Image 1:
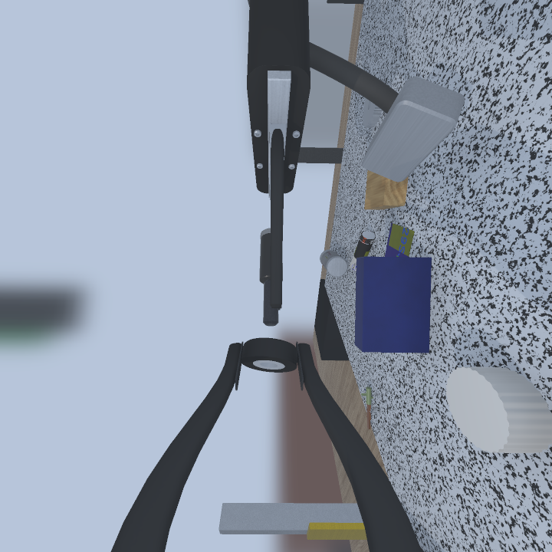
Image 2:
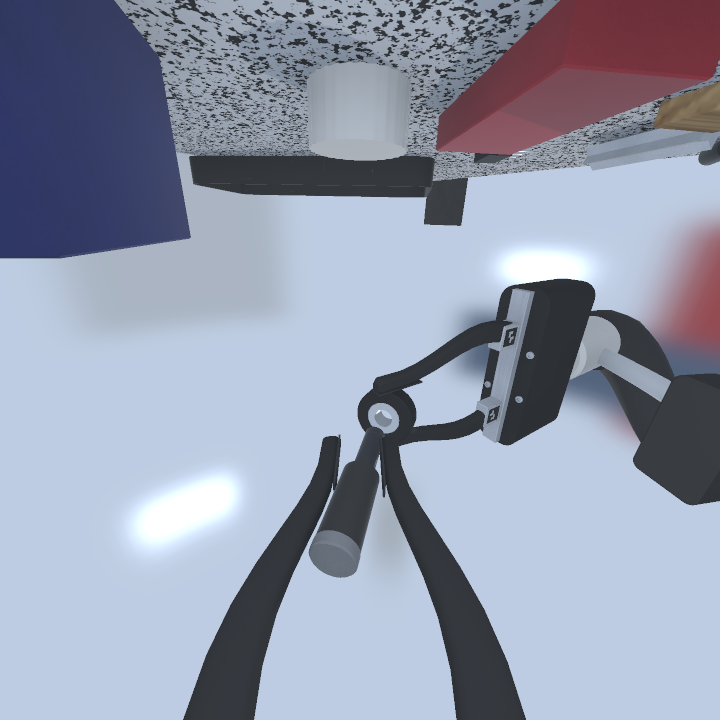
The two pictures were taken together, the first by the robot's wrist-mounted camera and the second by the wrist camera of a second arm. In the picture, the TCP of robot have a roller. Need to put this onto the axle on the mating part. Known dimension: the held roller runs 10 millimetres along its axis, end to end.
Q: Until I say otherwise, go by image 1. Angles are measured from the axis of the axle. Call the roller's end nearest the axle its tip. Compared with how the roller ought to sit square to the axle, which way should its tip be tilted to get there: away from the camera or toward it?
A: Toward it
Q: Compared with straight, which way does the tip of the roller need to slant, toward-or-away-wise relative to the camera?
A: Toward the camera
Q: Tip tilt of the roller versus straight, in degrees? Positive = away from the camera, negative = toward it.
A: +10°
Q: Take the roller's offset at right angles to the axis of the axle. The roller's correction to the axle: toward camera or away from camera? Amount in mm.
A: Away from camera, 1 mm.
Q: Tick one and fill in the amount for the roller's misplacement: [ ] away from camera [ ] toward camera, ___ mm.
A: Toward camera, 1 mm
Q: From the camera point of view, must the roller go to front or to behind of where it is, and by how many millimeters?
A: To behind, 1 mm
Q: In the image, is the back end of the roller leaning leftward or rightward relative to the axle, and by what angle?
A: Leftward, 6°
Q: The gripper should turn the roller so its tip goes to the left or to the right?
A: So the tip goes to the left.
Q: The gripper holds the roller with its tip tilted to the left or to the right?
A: The tip is tilted to the right.
